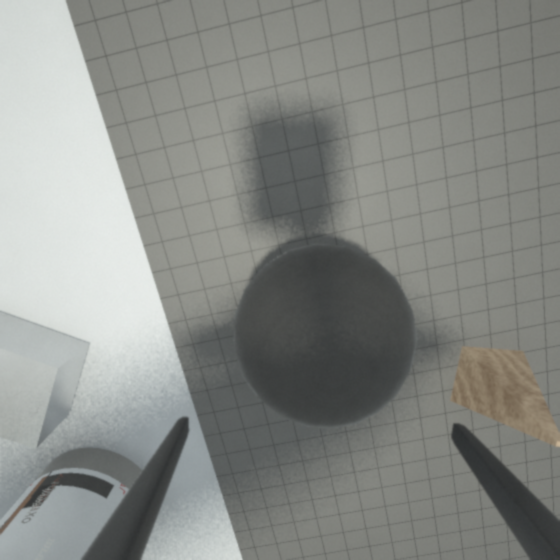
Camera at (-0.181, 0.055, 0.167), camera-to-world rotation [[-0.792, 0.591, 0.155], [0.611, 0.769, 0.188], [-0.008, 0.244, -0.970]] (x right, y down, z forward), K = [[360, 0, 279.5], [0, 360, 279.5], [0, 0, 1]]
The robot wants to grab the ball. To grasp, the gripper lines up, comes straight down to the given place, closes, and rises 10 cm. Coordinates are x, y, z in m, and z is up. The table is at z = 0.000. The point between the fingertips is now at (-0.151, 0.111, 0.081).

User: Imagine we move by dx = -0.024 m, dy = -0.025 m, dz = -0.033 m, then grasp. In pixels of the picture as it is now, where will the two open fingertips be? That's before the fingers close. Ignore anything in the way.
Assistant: (217, 275) and (429, 279)

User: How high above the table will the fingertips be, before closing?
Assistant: 0.048 m

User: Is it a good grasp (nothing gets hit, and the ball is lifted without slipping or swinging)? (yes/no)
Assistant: no
